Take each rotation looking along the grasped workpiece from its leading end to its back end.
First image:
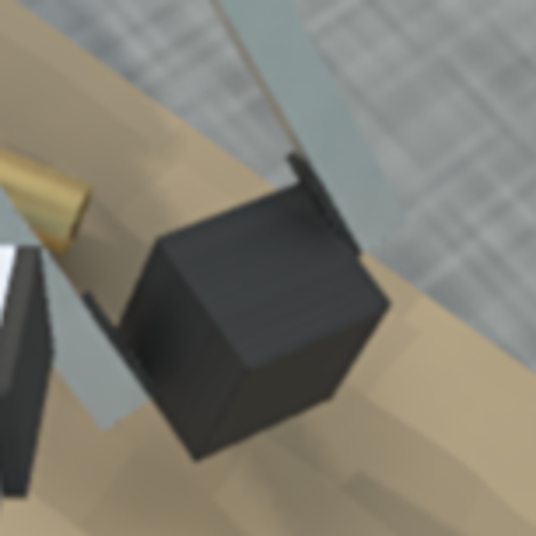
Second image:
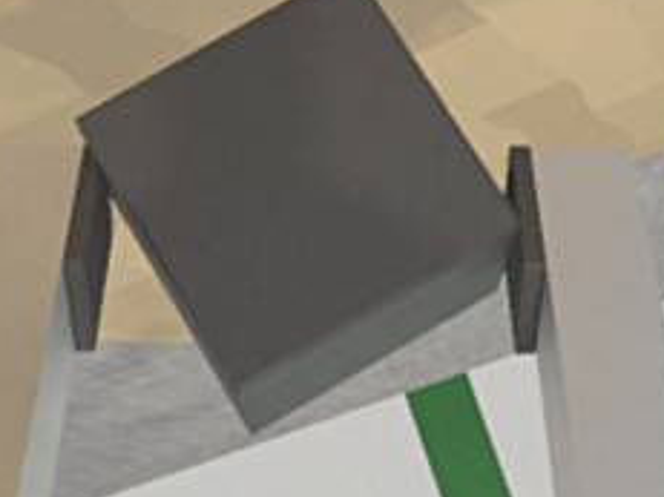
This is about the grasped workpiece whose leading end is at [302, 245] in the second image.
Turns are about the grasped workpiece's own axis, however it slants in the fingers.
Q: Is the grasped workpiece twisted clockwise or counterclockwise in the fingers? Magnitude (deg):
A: clockwise, 31°
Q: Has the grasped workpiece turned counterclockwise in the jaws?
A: no
